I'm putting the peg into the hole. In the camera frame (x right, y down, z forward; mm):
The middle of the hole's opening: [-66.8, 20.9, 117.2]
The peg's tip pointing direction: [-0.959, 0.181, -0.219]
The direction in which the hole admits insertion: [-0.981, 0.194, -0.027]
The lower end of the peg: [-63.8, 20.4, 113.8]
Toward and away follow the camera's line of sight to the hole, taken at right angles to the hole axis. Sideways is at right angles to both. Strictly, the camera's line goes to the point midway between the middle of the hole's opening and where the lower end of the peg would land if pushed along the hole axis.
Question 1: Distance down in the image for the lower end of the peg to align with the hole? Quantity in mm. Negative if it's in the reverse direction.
-0.3
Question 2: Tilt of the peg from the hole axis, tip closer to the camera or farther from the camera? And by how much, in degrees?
11° closer
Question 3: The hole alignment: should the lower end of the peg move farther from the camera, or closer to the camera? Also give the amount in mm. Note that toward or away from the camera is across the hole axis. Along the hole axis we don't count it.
3.4 mm farther
